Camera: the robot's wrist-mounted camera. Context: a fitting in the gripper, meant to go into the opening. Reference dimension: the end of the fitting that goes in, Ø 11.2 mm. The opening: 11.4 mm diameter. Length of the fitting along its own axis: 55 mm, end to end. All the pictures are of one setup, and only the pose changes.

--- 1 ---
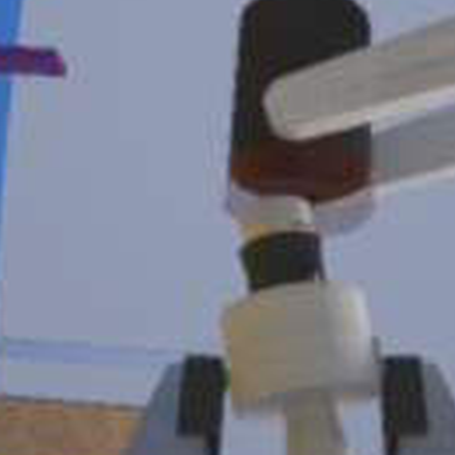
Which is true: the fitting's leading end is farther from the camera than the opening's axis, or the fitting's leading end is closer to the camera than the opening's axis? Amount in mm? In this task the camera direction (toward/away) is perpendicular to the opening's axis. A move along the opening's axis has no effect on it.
16.0 mm closer

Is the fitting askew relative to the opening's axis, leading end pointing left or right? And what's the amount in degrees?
11° left

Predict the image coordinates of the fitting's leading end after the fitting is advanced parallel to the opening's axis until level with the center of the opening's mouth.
(276, 167)

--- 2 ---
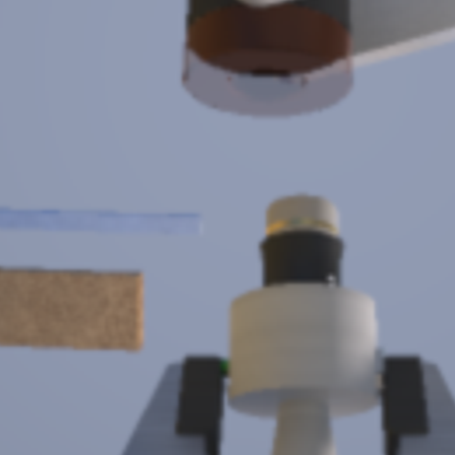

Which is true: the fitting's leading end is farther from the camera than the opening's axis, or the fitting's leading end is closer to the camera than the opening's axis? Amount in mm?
10.8 mm farther

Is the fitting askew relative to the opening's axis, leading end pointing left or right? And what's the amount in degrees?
0°

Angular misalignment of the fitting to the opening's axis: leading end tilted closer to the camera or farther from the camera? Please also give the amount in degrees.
8° farther

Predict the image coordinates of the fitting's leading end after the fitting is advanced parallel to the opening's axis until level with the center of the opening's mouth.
(301, 113)

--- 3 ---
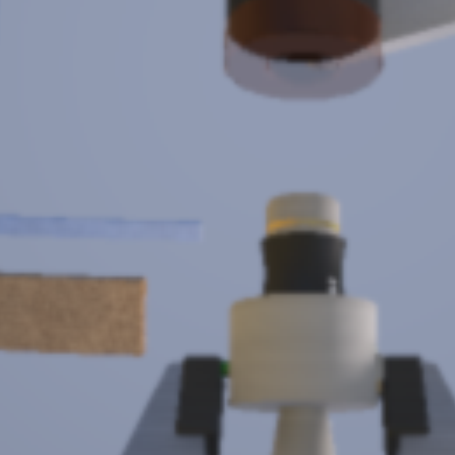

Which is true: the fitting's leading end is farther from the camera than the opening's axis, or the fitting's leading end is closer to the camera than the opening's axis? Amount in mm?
0.0 mm

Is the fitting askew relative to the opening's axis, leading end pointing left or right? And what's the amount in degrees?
0°

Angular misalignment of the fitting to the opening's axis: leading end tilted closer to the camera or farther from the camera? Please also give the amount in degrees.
0°

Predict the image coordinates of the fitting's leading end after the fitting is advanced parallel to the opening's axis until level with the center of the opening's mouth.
(303, 69)

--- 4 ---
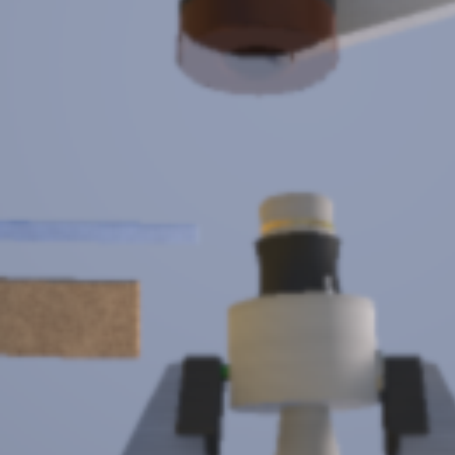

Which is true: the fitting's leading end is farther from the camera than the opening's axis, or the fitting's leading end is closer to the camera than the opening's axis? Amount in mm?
1.7 mm farther

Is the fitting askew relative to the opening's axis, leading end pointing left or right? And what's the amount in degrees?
2° left

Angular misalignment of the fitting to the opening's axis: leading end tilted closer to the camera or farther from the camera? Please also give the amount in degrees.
0°

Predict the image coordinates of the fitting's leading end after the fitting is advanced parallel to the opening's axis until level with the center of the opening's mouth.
(293, 68)

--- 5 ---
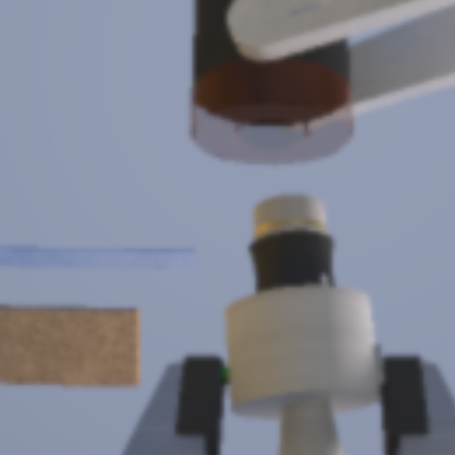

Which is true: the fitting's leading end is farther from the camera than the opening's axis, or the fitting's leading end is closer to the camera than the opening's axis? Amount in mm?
1.3 mm farther

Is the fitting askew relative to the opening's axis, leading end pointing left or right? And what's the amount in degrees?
4° left

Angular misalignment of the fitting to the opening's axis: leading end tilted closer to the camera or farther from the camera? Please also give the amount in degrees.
4° farther

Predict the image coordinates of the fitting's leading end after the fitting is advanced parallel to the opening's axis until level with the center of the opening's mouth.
(286, 139)

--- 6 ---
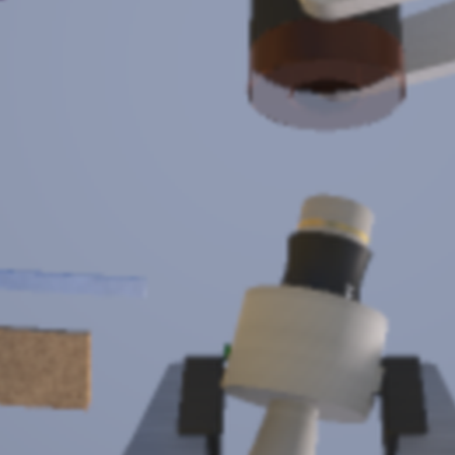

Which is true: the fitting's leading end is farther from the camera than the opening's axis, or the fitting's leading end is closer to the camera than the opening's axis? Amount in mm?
0.0 mm

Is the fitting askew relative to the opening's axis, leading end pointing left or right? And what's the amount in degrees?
13° right

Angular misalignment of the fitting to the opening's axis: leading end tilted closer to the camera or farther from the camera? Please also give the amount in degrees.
0°

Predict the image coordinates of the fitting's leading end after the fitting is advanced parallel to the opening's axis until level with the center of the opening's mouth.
(335, 97)
